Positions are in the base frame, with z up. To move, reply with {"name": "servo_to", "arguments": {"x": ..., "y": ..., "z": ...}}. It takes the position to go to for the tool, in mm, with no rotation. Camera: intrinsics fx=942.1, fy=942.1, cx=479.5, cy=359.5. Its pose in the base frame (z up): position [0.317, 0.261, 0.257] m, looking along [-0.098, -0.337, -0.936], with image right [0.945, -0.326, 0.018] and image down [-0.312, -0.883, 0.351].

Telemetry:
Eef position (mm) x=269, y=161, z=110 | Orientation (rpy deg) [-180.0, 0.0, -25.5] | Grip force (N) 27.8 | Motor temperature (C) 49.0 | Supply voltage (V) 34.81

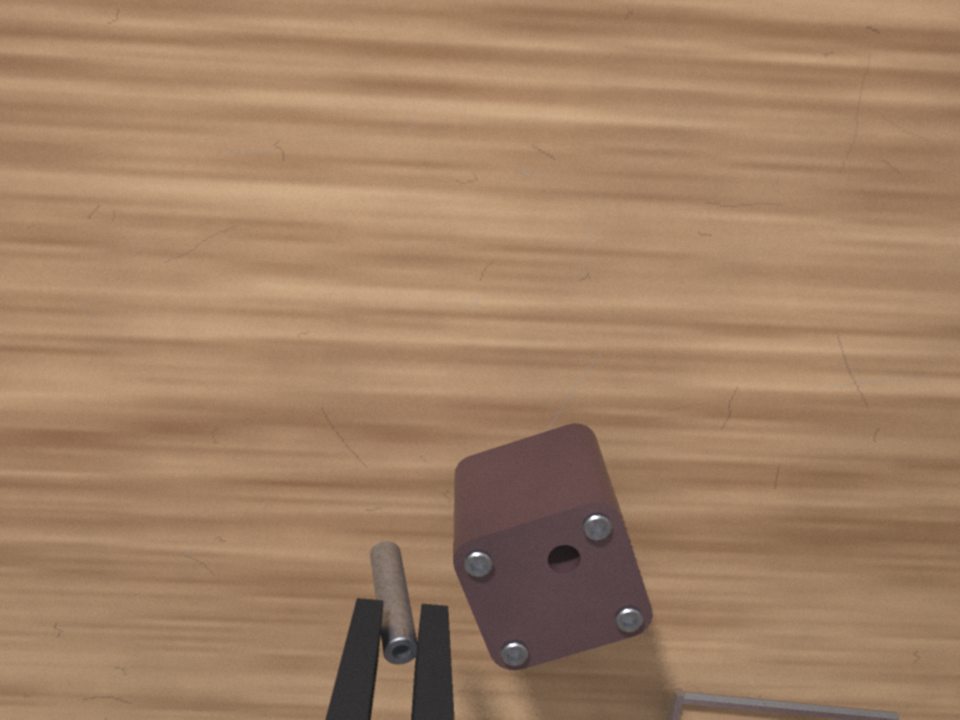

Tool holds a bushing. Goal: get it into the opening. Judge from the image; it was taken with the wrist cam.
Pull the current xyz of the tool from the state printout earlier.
x=269, y=161, z=110
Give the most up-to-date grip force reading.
27.8 N
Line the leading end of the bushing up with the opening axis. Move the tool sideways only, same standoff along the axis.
{"name": "servo_to", "arguments": {"x": 304, "y": 145, "z": 110}}
